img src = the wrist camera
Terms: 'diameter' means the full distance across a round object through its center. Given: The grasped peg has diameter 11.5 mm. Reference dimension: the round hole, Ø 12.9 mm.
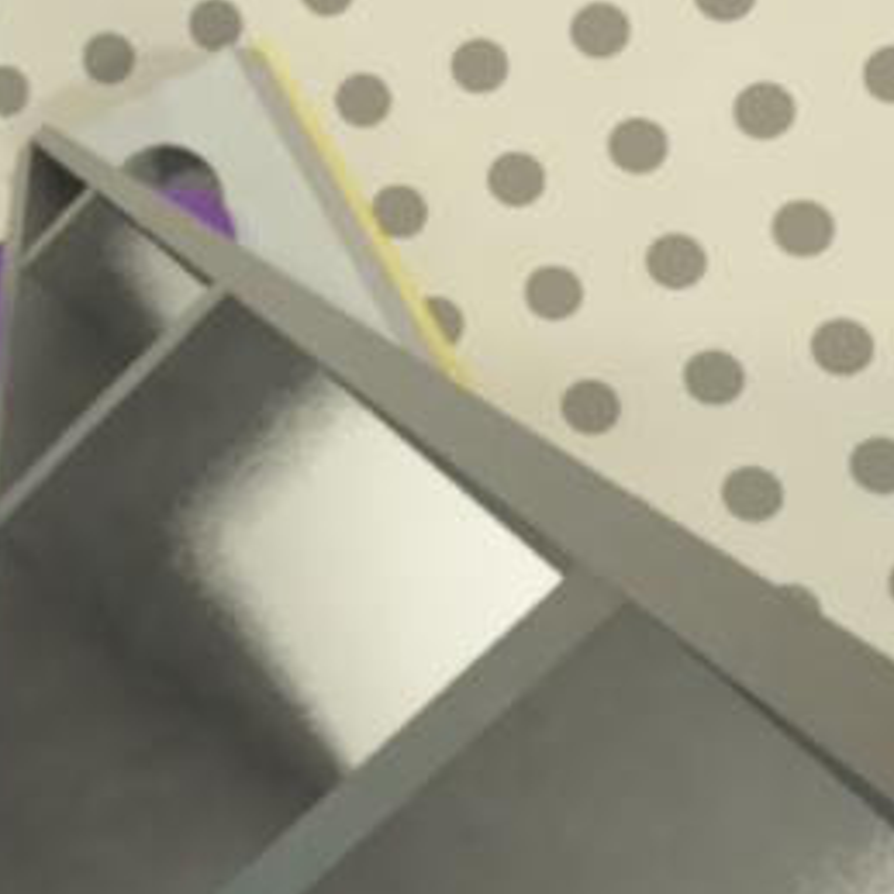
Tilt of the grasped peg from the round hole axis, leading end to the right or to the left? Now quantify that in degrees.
Hard to tell from this view: somewhere between 7 degrees left and 31 degrees right. A closer look or another angle would help.
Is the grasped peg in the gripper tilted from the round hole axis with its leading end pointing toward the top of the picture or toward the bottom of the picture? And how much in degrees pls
Can't tell exactly from this view: somewhere between 19 degrees up and 20 degrees down. A closer look or another angle would help.
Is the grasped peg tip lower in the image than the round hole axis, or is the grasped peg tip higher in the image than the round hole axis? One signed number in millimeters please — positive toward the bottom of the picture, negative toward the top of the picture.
3
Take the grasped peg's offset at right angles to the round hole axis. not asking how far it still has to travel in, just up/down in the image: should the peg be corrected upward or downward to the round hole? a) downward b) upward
b
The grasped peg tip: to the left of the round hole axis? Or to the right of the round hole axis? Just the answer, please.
right
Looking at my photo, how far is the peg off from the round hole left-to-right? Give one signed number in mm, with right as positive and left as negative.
+3 mm
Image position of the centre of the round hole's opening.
(166, 202)
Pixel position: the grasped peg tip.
(183, 238)
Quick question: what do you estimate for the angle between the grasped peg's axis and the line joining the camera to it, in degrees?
11 degrees
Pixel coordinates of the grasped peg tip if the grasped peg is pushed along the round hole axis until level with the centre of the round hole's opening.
(197, 231)
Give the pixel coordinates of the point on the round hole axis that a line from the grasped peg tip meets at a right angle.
(150, 208)
